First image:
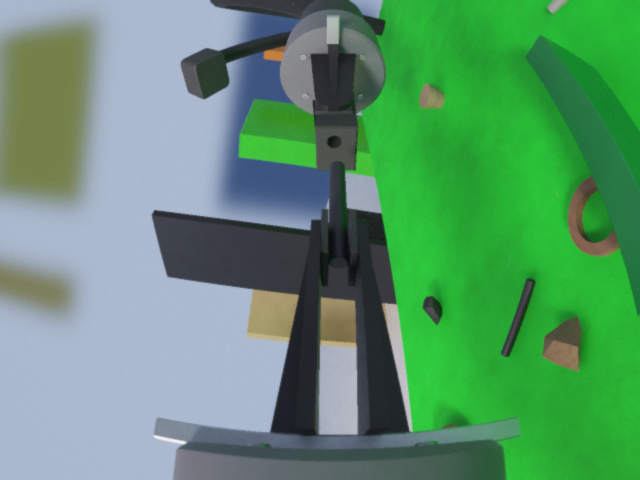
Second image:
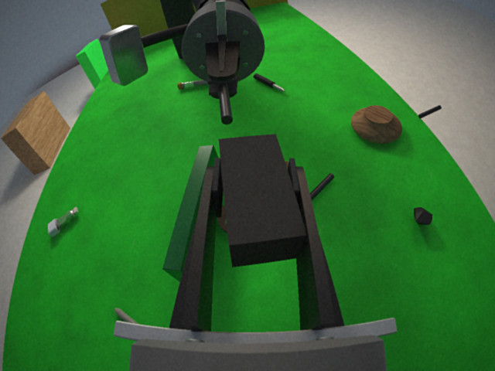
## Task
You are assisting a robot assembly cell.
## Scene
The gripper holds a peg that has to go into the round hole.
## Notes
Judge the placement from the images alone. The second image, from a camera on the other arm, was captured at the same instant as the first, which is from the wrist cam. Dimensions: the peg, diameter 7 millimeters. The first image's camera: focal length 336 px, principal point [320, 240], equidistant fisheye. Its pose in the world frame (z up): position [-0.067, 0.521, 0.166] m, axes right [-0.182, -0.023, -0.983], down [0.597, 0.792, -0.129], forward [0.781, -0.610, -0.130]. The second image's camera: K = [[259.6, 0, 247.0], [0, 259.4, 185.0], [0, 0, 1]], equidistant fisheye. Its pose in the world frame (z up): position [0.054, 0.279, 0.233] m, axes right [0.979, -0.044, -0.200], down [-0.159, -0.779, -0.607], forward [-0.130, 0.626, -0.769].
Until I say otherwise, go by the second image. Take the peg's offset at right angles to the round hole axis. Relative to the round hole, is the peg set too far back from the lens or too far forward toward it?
Too far back from the lens, 1 mm.
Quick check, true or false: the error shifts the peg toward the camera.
False
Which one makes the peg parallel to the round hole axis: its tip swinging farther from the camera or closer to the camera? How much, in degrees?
0°
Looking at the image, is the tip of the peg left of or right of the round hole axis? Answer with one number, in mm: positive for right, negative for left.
-3
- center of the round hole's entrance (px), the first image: [334, 142]
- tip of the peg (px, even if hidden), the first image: [337, 166]
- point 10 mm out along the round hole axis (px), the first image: [334, 152]
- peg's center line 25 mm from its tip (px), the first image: [337, 202]
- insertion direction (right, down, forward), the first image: [0.03, -0.73, 0.68]
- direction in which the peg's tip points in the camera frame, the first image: [0.03, -0.73, 0.68]
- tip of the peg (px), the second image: [227, 120]
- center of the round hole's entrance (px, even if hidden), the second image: [237, 150]
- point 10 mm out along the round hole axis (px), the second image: [235, 137]
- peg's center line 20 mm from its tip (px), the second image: [224, 102]
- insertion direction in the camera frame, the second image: [0.13, 0.78, -0.62]
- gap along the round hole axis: 28 mm
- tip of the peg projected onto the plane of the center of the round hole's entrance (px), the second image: [231, 152]
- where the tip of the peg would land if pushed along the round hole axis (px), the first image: [336, 136]
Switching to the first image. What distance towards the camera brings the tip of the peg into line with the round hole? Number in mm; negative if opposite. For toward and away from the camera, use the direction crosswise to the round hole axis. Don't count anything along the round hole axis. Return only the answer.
-3
